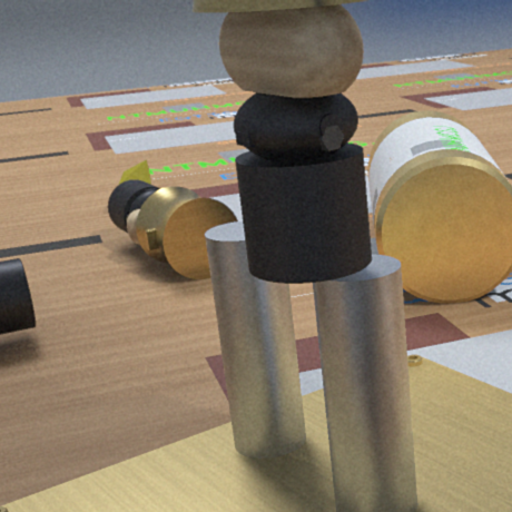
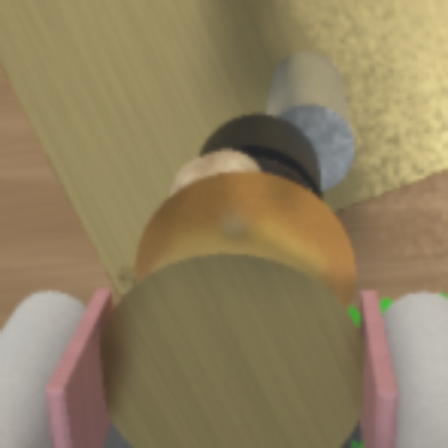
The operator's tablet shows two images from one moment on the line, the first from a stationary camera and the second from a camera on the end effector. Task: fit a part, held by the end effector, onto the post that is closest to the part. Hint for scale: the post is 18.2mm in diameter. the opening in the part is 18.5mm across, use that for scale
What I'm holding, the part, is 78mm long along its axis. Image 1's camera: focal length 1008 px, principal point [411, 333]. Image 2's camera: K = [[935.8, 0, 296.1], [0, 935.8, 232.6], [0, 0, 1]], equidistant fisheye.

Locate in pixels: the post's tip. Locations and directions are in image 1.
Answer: [356, 267]
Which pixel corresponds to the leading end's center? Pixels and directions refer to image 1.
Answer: [310, 264]
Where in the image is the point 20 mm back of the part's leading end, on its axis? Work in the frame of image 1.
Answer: [300, 162]
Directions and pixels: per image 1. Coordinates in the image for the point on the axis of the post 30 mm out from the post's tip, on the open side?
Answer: [343, 117]
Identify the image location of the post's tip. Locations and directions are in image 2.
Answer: [308, 149]
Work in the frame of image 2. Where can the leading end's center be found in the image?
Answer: [258, 173]
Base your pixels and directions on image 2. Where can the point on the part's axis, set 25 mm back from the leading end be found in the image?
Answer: [252, 219]
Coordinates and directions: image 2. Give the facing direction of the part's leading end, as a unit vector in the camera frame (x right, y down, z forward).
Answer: [0.00, -0.37, 0.93]
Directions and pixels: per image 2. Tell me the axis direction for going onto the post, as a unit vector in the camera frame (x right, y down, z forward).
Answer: [0.00, -0.37, 0.93]
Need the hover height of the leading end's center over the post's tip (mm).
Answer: 3.1
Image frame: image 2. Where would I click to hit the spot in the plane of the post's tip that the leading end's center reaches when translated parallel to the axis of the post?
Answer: [258, 168]
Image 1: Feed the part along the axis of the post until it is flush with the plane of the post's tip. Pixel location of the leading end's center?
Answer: [312, 279]
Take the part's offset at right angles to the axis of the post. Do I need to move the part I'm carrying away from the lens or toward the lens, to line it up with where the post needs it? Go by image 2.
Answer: I need to move it toward the lens.
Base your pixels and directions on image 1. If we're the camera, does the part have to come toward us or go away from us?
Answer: away from us
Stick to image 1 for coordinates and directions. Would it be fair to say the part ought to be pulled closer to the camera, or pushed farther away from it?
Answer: pushed
